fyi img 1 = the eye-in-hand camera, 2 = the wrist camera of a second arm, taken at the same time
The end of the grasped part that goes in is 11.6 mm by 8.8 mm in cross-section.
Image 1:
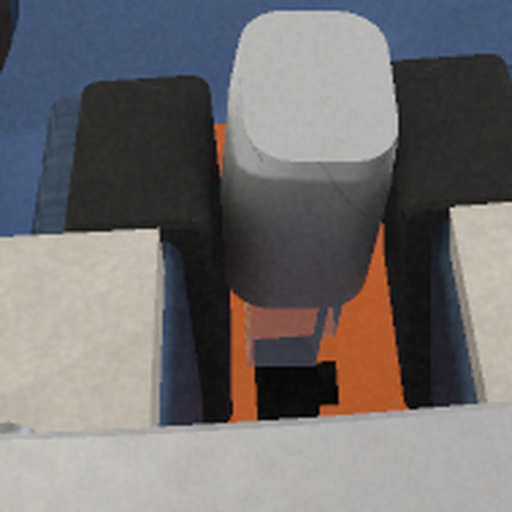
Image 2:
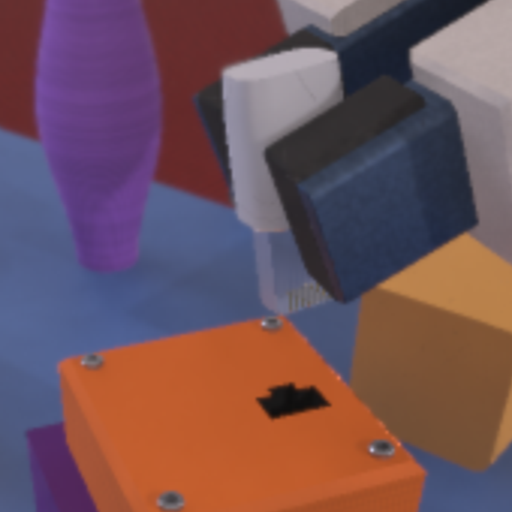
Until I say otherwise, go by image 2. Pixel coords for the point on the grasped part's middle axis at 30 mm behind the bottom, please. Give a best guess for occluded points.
[283, 113]
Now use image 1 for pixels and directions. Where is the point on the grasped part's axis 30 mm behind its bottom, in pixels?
[308, 135]
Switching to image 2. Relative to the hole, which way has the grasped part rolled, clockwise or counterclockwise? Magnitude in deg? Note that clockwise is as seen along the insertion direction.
0 deg
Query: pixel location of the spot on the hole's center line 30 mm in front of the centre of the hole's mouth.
[307, 247]
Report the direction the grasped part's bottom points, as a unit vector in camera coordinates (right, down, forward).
[0.18, 0.81, 0.56]
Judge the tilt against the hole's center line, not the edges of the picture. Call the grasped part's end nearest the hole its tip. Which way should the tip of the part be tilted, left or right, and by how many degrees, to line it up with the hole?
Left, 10 degrees
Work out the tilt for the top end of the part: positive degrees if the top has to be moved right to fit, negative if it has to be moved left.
+10°
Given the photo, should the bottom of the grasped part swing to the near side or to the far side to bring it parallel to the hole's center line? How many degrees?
far side, 4 deg
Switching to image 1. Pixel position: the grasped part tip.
[277, 315]
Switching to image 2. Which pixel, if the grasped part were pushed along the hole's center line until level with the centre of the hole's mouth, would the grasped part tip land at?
[292, 402]
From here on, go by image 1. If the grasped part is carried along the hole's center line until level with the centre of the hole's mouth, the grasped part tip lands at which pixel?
[286, 385]
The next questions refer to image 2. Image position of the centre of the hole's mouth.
[293, 402]
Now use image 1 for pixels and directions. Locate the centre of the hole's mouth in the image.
[286, 386]
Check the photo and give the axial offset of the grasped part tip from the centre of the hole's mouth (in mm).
20.6 mm
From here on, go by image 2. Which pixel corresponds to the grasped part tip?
[302, 300]
